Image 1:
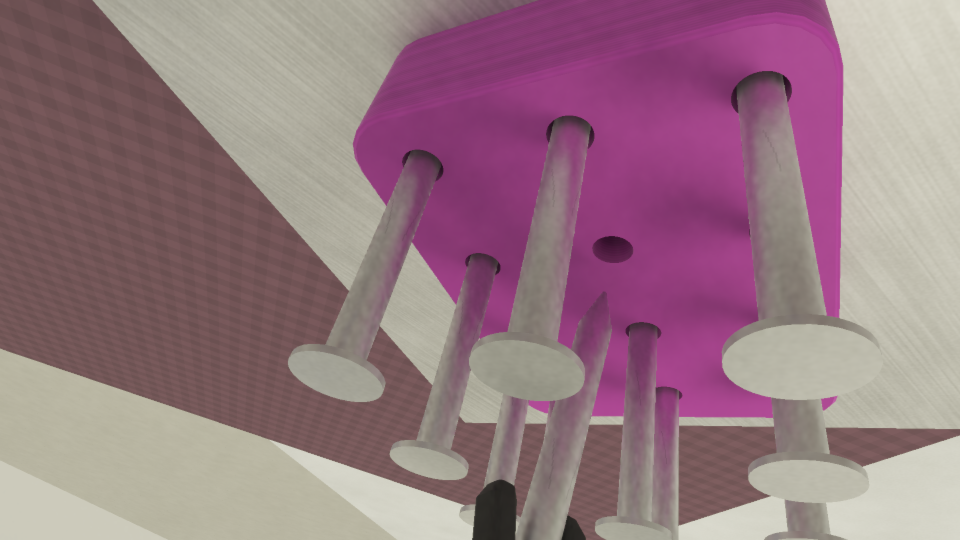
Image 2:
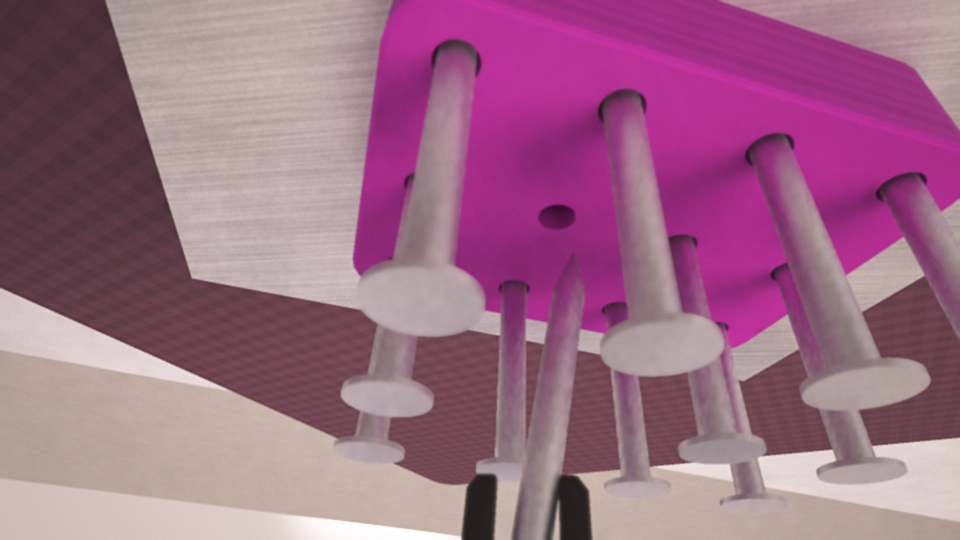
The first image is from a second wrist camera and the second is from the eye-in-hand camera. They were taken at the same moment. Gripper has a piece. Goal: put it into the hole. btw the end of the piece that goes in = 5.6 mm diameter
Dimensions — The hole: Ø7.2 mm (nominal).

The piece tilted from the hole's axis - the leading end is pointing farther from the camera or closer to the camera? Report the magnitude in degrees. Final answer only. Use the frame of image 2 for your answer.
0°
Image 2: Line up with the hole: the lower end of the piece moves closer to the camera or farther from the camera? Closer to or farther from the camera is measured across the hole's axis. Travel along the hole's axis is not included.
closer
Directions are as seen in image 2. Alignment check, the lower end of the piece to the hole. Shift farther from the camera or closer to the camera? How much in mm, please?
closer, 3.6 mm
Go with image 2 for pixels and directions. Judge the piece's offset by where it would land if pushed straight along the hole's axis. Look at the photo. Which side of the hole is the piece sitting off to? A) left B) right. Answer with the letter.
B
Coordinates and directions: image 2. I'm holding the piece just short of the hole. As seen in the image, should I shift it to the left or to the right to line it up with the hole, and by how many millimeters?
To the left, 2.9 mm
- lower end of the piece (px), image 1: (604, 293)
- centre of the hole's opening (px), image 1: (612, 249)
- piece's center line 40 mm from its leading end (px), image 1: (547, 503)
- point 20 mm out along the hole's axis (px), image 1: (603, 344)
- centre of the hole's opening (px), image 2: (557, 217)
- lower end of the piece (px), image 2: (574, 254)
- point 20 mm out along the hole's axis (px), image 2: (560, 307)
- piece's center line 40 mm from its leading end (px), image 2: (541, 473)
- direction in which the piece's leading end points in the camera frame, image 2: [0.22, -0.81, 0.55]
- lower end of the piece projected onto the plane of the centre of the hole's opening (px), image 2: (572, 228)
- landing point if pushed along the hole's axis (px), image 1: (607, 266)
